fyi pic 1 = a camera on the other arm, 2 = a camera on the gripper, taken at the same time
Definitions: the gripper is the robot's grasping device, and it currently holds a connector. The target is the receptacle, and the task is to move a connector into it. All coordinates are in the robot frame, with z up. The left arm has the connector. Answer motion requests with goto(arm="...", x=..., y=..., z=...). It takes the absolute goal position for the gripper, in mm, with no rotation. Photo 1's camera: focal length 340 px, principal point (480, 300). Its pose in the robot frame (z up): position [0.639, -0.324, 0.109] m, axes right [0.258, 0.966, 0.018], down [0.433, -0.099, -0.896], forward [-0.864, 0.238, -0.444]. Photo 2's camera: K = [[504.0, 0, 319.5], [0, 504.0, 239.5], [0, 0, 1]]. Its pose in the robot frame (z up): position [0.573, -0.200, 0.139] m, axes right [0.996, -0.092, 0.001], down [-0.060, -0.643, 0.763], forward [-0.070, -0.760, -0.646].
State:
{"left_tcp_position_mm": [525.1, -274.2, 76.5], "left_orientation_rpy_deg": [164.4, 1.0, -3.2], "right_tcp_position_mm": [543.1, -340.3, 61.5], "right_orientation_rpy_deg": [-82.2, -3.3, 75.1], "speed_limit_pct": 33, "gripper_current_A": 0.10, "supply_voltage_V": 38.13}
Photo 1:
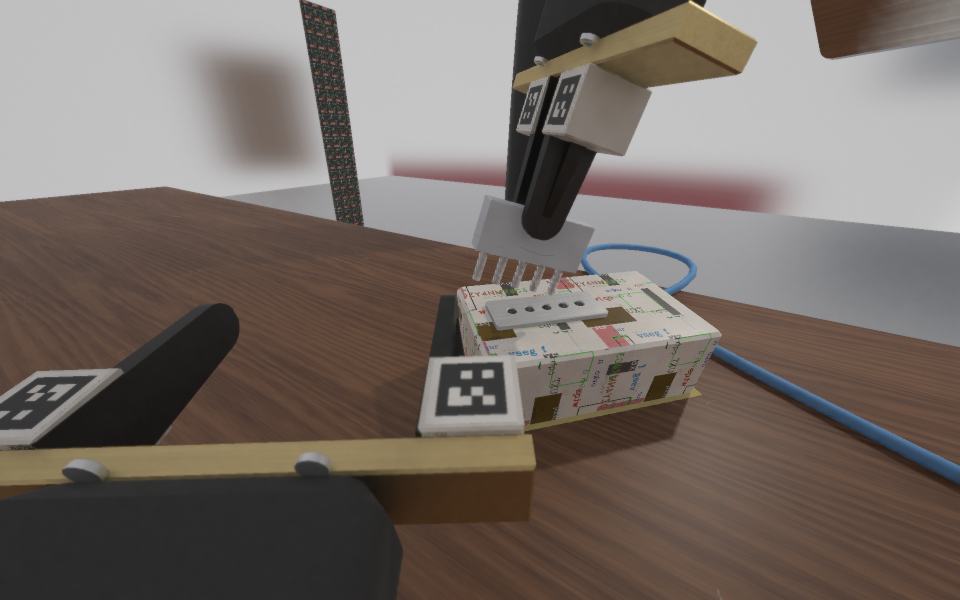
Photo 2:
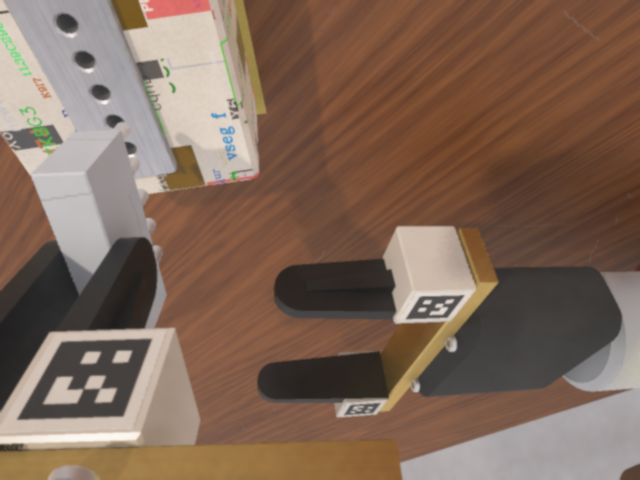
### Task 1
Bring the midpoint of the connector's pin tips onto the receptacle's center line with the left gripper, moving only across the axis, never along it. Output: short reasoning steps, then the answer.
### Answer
Now at [525.1, -274.2, 76.5]
Move by [-4.4, 18.2, 0.5]
x: 525.1 - 4.4 = 520.7
y: -274.2 + 18.2 = -256.0
z: 76.5 + 0.5 = 77.0
=> goto(arm="left", x=520.7, y=-256.0, z=77.0)
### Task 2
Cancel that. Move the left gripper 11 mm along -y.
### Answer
goto(arm="left", x=525.1, y=-285.2, z=76.5)
